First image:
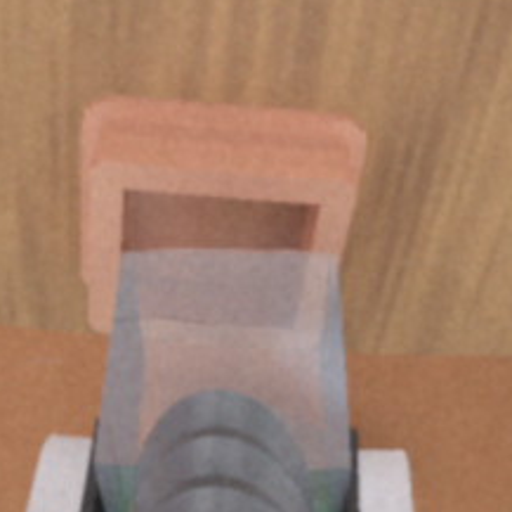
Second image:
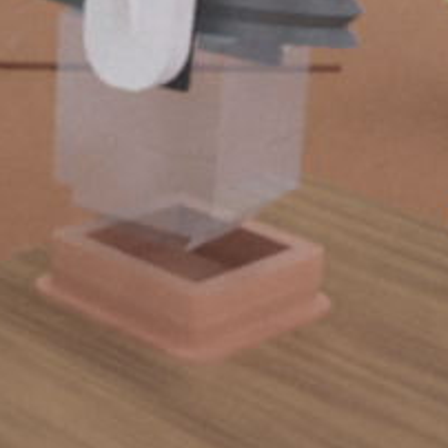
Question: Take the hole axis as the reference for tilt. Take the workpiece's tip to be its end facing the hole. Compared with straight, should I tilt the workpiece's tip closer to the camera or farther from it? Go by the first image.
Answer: Farther from the camera.
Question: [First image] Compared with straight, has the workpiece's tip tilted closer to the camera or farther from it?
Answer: Closer to the camera.
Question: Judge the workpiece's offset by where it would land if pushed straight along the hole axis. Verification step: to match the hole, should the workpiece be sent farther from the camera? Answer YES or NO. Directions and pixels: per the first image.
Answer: NO
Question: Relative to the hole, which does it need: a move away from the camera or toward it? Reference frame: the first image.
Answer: toward
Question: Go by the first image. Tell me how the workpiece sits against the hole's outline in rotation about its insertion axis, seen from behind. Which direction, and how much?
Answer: Counterclockwise, 6 degrees
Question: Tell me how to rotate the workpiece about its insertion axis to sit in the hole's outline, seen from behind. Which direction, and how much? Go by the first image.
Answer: Clockwise, 6 degrees
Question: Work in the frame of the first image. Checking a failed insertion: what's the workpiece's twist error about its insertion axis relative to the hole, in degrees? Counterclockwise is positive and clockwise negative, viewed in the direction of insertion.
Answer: 6°
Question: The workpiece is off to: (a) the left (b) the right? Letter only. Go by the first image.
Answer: b
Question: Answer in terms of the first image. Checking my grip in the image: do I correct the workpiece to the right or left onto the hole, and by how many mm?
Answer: Left, 2 mm
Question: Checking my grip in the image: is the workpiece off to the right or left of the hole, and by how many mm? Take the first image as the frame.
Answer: Right, 2 mm
